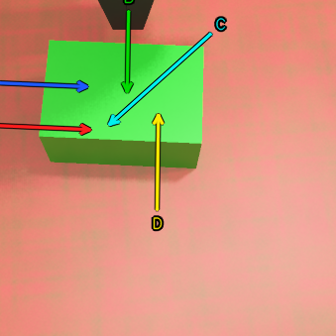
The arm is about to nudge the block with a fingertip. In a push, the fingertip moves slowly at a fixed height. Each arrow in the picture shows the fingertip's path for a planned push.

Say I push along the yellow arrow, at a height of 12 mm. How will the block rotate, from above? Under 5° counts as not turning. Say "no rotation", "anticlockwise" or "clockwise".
anticlockwise
